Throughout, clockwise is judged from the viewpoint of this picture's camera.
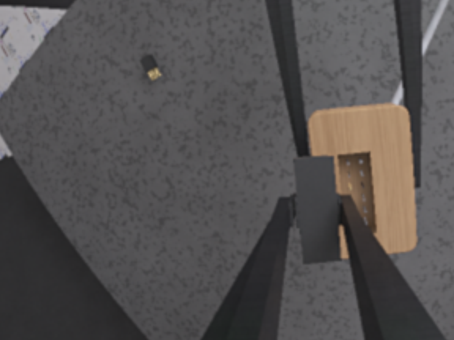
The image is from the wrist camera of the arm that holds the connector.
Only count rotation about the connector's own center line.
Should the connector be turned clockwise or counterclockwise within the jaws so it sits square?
Clockwise
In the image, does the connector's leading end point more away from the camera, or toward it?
Away
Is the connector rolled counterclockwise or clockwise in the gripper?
Counterclockwise
